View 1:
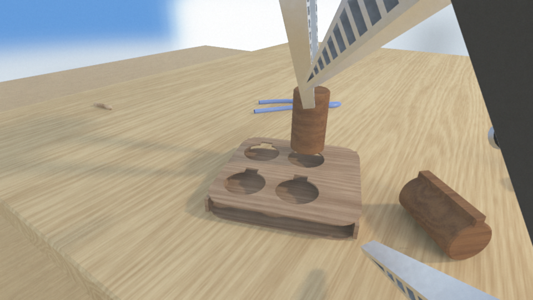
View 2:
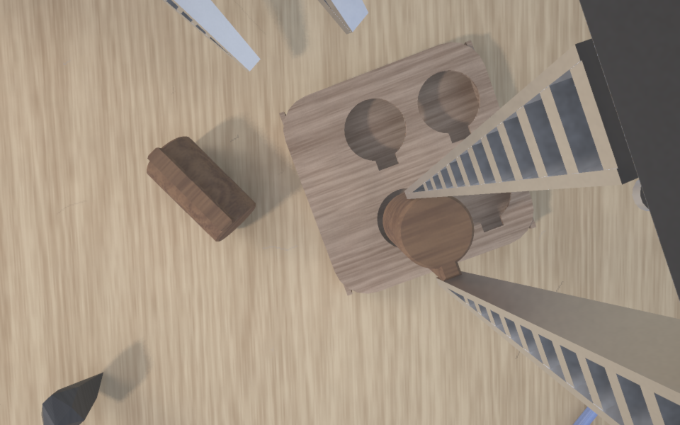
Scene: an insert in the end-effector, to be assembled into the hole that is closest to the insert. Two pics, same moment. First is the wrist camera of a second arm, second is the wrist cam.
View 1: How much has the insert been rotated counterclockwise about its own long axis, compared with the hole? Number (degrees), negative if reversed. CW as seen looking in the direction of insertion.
0

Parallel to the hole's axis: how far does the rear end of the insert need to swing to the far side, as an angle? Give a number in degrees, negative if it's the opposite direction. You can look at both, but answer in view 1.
0
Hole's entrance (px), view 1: (305, 158)
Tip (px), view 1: (306, 147)
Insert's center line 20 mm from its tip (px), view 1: (308, 128)
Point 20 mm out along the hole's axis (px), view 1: (307, 139)
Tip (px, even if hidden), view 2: (411, 220)
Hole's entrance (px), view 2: (407, 218)
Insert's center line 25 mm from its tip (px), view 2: (420, 224)
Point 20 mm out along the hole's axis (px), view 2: (414, 221)
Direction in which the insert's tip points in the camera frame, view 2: [0.01, -0.06, 1.00]
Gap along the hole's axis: 11.6 mm
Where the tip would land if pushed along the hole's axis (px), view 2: (407, 218)
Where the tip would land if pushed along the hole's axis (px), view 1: (306, 158)

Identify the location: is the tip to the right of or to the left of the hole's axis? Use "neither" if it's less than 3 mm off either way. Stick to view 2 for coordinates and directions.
neither

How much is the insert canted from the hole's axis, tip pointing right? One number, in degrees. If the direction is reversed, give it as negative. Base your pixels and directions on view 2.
0

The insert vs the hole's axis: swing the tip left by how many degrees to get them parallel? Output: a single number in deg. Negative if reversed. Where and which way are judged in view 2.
0
